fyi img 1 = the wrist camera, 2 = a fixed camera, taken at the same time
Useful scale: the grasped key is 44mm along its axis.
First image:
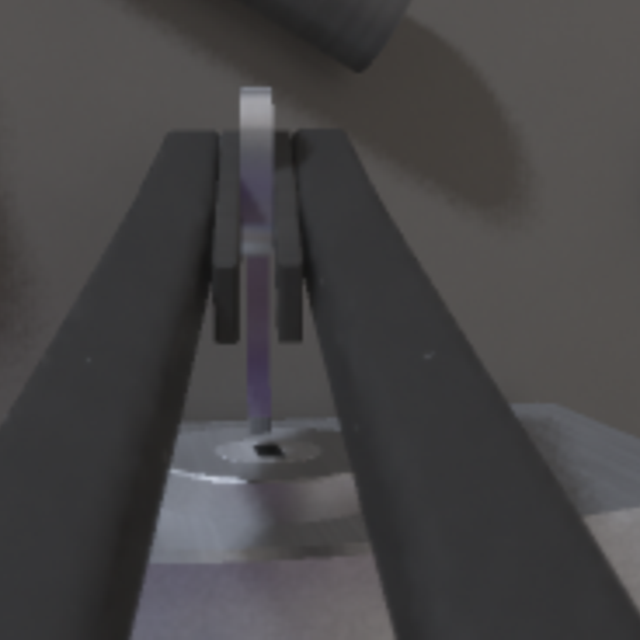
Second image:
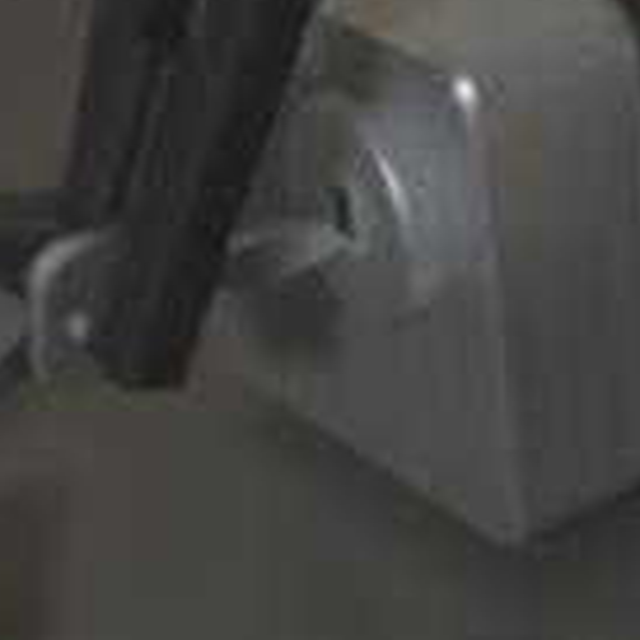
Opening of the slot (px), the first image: (268, 451)
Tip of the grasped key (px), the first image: (259, 431)
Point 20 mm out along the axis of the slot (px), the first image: (268, 296)
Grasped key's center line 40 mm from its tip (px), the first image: (256, 122)
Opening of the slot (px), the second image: (344, 210)
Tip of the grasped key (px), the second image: (337, 235)
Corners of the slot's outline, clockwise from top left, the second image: (334, 180), (347, 187), (354, 240), (341, 232)
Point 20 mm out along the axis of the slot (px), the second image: (214, 260)
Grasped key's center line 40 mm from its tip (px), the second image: (68, 319)
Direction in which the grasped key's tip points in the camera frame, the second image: [0.81, -0.19, 0.56]
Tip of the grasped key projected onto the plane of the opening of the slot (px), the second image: (350, 230)
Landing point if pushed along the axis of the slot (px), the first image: (259, 446)

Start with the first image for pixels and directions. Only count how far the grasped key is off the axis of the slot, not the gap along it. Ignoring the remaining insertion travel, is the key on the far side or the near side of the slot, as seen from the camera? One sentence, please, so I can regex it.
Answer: It is on the far side.

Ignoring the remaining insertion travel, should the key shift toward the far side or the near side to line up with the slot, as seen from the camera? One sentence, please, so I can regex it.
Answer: It should shift toward the near side.

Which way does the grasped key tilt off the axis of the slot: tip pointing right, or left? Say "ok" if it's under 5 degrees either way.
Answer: ok

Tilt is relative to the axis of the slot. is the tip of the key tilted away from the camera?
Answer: yes

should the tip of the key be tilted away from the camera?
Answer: no
